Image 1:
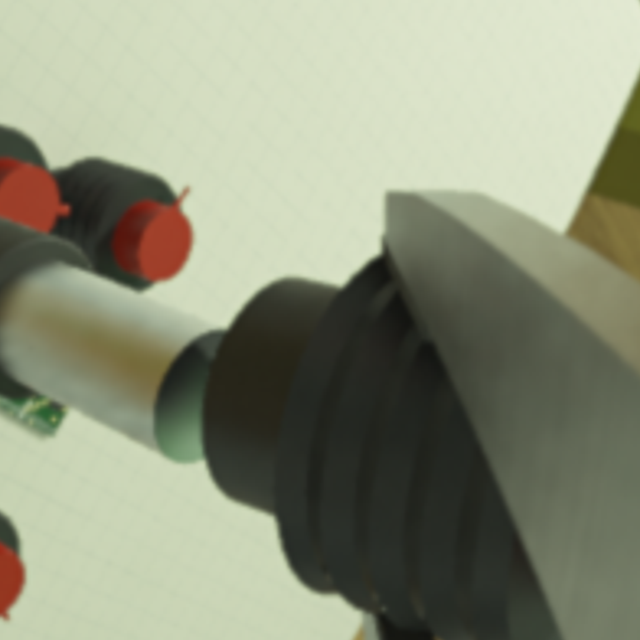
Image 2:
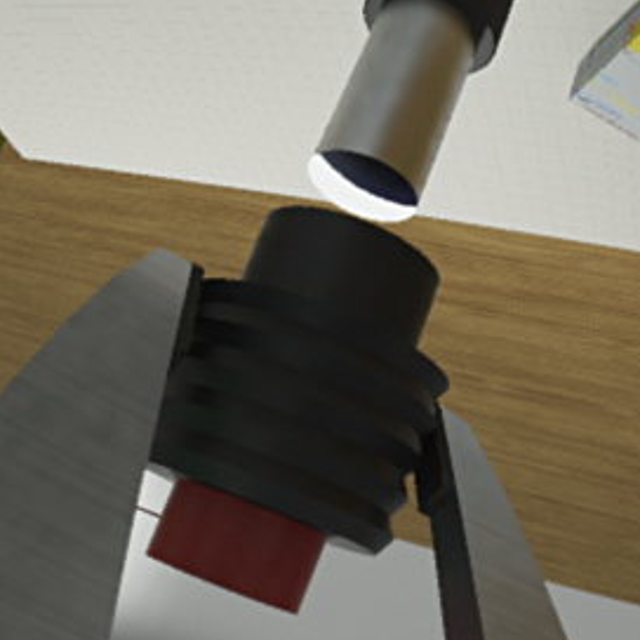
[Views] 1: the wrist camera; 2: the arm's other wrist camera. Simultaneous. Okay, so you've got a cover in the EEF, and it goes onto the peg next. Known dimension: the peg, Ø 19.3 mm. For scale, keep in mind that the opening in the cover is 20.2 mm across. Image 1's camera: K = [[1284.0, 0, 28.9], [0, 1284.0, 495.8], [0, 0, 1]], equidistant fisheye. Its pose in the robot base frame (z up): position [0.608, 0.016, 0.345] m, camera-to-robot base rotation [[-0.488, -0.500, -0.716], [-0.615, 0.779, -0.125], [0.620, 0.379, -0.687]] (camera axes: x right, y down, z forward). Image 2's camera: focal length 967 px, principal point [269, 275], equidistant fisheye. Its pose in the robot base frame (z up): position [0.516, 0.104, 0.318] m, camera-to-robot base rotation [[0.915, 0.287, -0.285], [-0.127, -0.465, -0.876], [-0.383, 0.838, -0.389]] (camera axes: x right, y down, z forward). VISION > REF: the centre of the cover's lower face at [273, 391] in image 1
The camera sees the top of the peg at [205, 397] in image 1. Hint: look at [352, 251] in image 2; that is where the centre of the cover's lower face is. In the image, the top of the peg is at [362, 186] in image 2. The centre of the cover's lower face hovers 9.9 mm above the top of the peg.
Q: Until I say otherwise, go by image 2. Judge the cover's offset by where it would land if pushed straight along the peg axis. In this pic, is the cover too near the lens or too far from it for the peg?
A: Too far

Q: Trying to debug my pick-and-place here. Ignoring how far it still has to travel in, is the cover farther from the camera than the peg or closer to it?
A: Farther
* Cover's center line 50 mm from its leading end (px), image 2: [238, 540]
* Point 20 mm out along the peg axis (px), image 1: [318, 451]
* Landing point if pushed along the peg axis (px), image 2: [372, 202]

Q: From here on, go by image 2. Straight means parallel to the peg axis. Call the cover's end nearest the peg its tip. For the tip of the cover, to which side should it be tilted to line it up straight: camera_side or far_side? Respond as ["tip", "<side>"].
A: ["tip", "far_side"]
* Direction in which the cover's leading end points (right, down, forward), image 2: [0.37, -0.89, 0.28]

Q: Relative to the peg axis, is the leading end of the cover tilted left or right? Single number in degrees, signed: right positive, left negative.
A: -2
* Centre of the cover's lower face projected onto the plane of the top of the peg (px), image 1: [218, 367]
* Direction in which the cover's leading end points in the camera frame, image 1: [-0.69, -0.29, 0.67]
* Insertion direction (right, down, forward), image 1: [-0.62, -0.38, 0.69]
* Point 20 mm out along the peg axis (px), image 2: [319, 288]

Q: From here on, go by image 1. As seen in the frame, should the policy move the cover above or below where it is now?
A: Below
